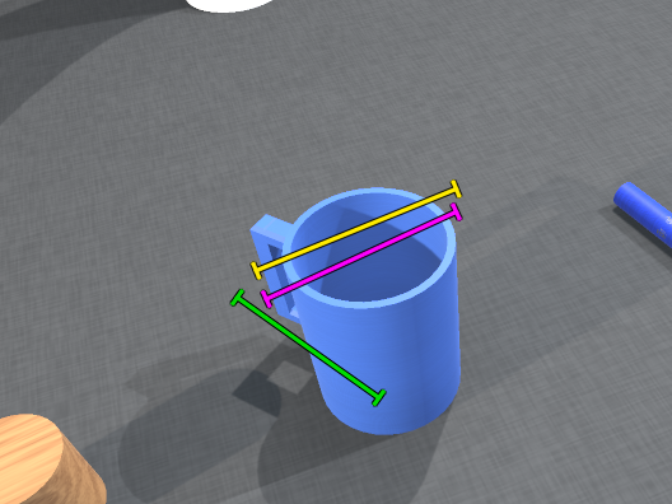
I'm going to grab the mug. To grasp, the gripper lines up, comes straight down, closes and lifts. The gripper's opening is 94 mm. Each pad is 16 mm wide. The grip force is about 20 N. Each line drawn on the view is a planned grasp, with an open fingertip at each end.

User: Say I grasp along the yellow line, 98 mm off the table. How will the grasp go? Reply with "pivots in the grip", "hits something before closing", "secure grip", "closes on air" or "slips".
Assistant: closes on air
